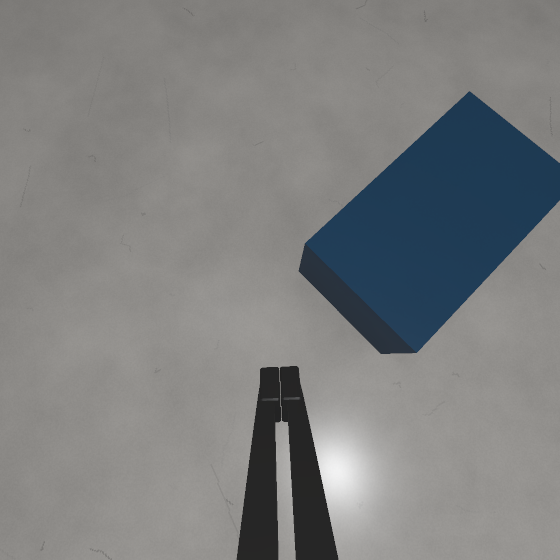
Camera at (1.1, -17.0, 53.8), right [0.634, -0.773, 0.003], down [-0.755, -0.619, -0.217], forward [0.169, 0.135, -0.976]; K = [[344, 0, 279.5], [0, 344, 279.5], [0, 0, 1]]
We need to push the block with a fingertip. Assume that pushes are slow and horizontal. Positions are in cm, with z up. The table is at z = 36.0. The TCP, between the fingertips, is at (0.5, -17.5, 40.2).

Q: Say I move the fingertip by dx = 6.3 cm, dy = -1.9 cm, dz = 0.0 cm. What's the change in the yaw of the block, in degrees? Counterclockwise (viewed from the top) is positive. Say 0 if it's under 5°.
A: 10

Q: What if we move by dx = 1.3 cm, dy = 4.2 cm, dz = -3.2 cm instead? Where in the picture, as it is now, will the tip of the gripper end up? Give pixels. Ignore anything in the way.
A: (231, 296)

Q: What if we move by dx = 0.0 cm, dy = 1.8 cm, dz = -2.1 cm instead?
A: (248, 348)
